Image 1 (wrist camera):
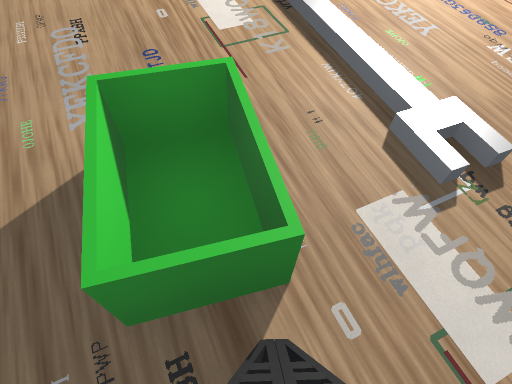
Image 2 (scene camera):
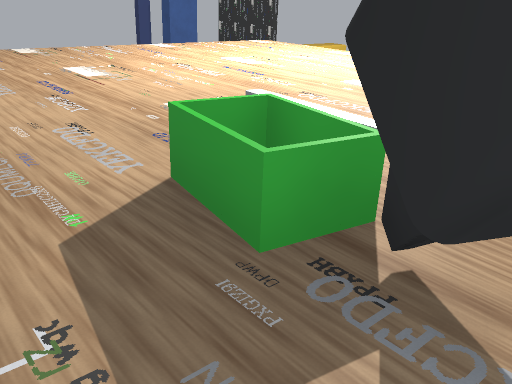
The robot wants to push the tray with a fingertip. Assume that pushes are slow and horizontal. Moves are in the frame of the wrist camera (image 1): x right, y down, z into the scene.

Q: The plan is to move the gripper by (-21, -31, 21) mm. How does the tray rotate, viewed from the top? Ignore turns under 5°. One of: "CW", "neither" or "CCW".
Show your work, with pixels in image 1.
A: The push goes from (274, 358) to (217, 253).
In image 1, it goes mostly up.
The center of mass is at (187, 183). Projected to the push's height, it's at (189, 193).
The push's line passes through the center of mass.
Pushing up, through the center of mass, slides it with almost no turn.
Answer: neither

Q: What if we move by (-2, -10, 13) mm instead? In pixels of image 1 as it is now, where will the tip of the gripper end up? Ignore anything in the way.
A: (265, 314)

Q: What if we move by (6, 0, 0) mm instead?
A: (291, 358)

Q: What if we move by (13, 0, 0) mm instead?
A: (314, 358)
